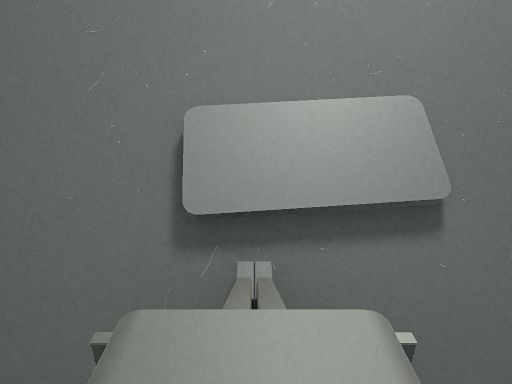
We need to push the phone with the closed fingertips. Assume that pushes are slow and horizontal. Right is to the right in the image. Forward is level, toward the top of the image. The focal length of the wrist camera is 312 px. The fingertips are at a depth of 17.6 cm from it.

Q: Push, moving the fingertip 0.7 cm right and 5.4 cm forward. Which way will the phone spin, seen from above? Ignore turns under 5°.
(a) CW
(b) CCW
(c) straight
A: a

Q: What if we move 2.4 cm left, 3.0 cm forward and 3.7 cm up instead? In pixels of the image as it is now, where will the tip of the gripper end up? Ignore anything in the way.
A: [207, 190]

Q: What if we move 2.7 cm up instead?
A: [254, 256]
